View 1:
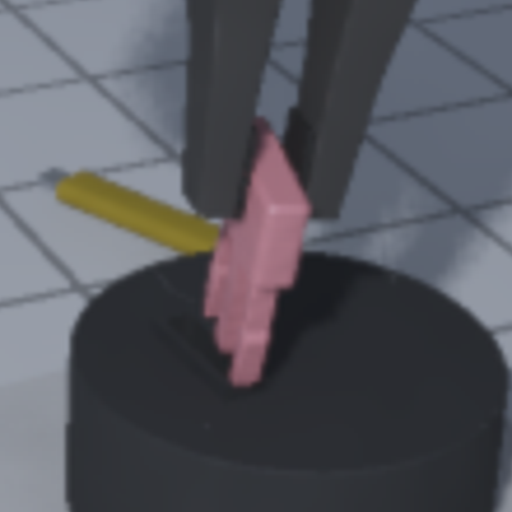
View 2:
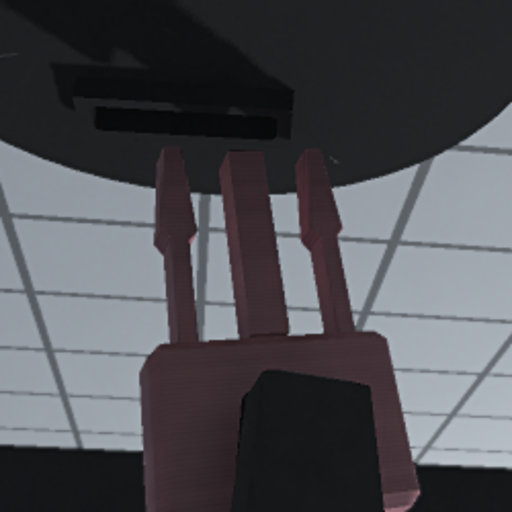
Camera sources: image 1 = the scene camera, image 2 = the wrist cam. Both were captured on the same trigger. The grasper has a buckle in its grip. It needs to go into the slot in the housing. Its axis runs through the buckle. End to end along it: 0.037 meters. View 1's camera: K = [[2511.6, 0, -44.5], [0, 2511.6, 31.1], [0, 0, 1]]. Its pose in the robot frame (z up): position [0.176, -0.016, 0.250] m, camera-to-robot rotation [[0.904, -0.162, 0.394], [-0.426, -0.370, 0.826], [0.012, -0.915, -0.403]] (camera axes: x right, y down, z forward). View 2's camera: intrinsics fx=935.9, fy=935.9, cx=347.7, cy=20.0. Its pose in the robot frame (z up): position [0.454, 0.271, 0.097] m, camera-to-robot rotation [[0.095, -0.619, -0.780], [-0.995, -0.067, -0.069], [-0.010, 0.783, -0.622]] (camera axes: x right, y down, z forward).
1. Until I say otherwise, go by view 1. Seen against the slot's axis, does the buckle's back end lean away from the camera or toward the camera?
Toward
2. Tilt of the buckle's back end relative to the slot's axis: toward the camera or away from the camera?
Toward
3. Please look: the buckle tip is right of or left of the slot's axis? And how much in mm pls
Right, 3.3 mm
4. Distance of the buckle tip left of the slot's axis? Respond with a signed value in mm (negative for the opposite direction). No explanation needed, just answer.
-3.3
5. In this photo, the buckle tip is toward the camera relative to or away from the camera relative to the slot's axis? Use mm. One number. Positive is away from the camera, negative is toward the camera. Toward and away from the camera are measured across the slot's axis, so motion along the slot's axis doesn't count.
-5.5
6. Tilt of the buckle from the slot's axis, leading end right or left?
Left
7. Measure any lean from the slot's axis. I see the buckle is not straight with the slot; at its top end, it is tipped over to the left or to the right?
It is tipped to the right.
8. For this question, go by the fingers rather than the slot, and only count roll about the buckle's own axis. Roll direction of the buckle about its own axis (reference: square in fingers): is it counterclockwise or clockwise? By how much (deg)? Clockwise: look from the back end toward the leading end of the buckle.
Counterclockwise, 1°
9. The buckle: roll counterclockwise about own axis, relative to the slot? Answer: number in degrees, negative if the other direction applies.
-14
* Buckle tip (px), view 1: [230, 345]
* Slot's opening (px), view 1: [209, 346]
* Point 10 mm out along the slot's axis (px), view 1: [212, 291]
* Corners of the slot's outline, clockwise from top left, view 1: [164, 319], [190, 313], [256, 373], [228, 380]
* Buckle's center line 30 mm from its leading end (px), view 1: [261, 195]
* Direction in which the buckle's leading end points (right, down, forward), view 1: [-0.09, 0.82, 0.56]
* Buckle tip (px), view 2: [240, 157]
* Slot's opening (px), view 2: [185, 123]
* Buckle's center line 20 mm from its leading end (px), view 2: [264, 336]
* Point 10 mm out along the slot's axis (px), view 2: [173, 205]
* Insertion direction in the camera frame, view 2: [0.01, -0.78, 0.62]
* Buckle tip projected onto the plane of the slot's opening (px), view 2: [243, 128]
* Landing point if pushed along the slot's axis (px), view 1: [229, 365]
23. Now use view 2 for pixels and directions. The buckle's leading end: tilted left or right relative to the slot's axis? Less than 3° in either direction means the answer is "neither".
Left
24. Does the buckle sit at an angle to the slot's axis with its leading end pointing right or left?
Left
